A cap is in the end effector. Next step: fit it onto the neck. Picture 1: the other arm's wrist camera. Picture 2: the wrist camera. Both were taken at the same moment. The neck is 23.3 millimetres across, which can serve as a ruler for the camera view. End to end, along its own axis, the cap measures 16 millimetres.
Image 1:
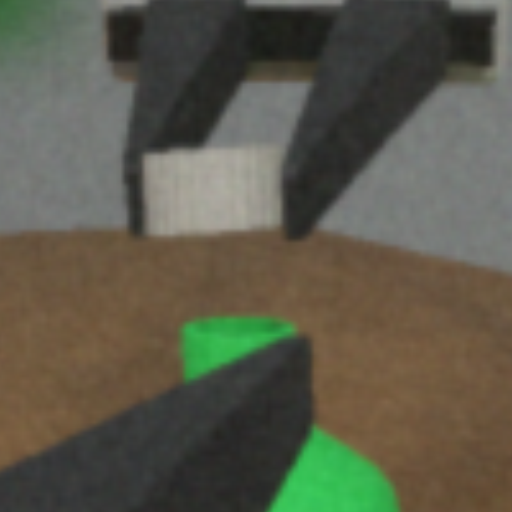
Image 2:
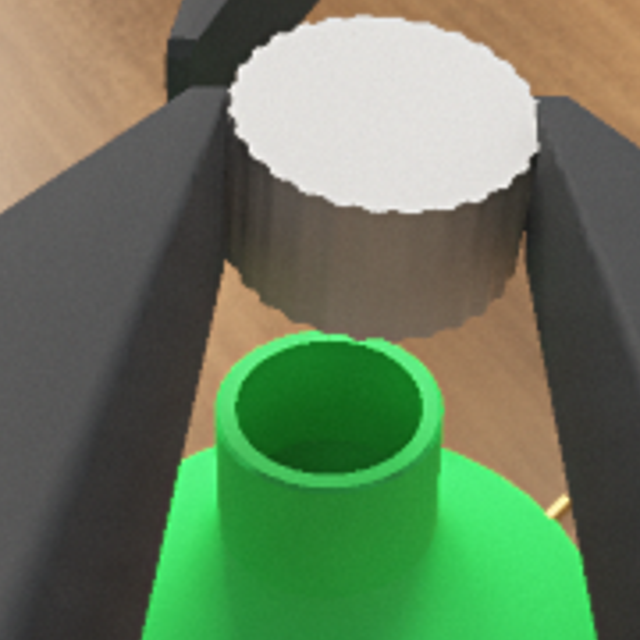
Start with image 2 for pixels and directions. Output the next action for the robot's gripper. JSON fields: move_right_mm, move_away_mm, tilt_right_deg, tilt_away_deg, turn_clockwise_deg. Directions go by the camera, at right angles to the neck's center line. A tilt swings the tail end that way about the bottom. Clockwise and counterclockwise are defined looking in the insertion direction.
{"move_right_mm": -3.7, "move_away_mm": -2.7, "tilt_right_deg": -4, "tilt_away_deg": 3, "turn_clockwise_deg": 0}
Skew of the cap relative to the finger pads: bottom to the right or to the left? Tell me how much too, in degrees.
left, 4°
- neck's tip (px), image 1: [238, 326]
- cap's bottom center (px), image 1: [217, 229]
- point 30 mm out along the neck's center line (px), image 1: [238, 179]
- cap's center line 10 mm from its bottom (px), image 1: [214, 179]
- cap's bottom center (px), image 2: [370, 233]
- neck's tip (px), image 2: [329, 404]
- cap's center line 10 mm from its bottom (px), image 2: [380, 154]
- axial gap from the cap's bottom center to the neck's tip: 20.1 mm
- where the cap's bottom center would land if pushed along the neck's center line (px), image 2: [366, 386]
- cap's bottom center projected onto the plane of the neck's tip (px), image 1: [218, 328]
